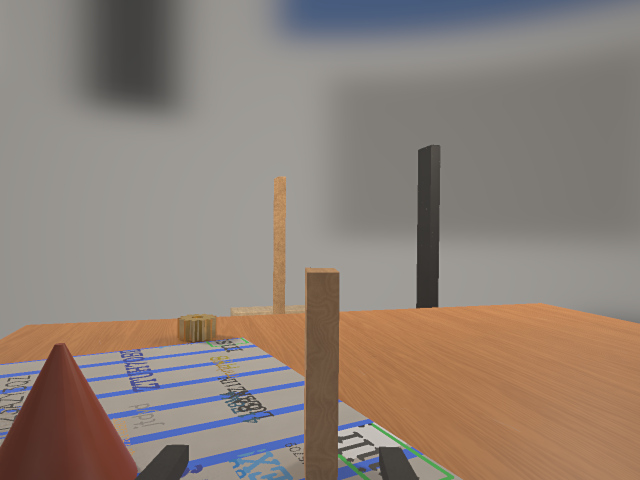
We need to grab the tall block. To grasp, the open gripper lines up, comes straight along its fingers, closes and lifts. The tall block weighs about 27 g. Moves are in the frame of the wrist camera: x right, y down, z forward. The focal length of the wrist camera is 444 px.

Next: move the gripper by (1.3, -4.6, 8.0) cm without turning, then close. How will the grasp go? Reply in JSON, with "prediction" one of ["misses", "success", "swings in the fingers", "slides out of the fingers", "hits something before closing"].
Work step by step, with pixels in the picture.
Open fingertips: (262, 284) and (383, 285)
Their height above the table: 9.7 cm
Way in: clear.
The fingers overlap it by 1.0 cm from their tips.
Width at the pads: 1.5 cm
Once gripped, the pads press on it head-on.
Weight: about 27 g
Center of mass: (320, 371)
The pads can hold that.
Answer: {"prediction": "success"}
